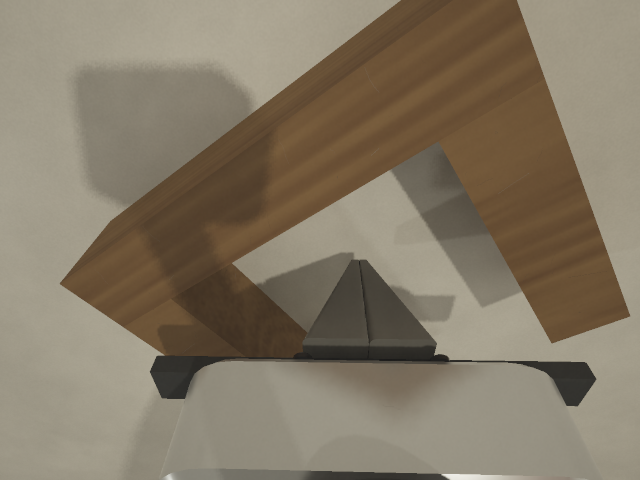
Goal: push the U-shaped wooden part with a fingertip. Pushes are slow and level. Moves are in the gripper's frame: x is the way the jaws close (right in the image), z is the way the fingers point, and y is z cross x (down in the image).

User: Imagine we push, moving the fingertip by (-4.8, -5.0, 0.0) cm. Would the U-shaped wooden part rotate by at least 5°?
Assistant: No.
